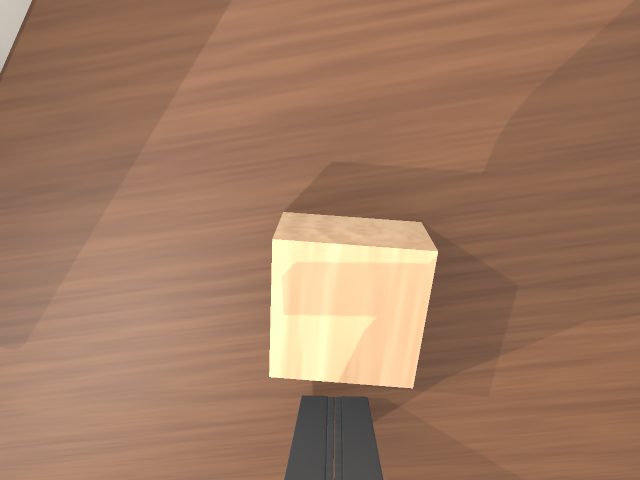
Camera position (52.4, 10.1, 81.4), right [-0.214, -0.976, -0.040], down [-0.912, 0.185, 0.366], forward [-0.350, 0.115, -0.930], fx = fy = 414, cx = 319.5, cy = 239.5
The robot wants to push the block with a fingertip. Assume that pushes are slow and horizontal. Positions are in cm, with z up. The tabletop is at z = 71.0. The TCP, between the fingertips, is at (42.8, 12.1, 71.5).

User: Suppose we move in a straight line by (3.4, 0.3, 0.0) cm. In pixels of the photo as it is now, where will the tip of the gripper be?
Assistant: (299, 328)

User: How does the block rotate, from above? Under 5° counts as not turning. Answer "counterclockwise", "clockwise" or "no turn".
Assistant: clockwise
